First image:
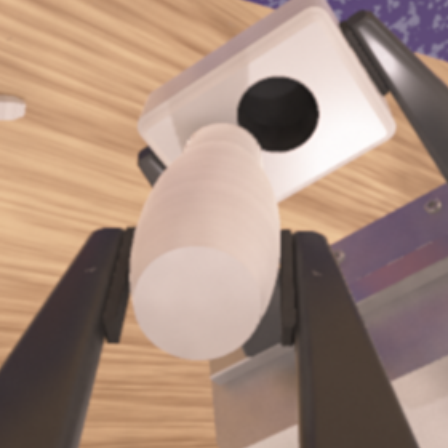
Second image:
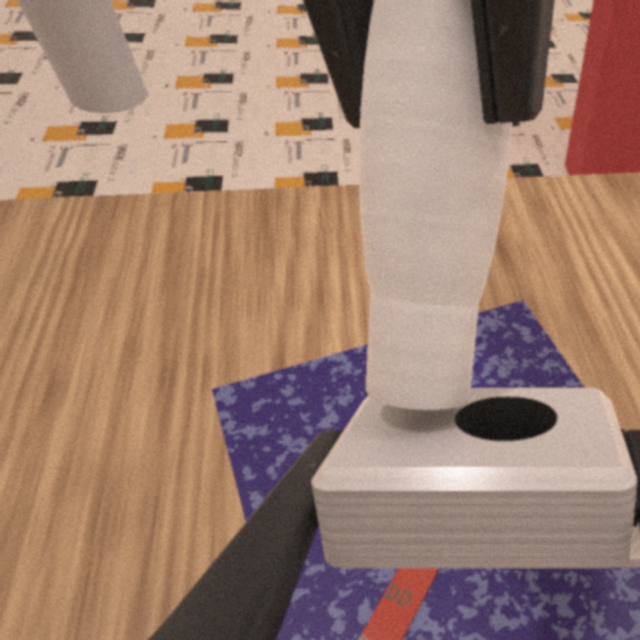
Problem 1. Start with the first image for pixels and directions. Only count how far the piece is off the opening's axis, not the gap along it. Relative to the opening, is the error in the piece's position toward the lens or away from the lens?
Away from the lens
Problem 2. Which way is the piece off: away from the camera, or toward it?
away
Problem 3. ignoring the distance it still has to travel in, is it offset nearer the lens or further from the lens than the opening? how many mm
further from the lens, 9.1 mm
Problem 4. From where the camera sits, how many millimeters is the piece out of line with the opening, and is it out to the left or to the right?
11.2 mm, to the left
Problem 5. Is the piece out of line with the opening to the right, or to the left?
left
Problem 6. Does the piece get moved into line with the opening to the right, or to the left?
right
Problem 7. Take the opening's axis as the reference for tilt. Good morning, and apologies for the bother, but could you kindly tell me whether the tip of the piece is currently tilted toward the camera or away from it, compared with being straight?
Away
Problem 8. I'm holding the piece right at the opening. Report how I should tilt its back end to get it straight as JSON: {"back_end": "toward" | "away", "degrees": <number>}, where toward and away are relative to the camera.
{"back_end": "away", "degrees": 11}
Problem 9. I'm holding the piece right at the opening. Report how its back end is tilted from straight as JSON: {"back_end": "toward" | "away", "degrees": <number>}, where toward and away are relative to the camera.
{"back_end": "toward", "degrees": 11}
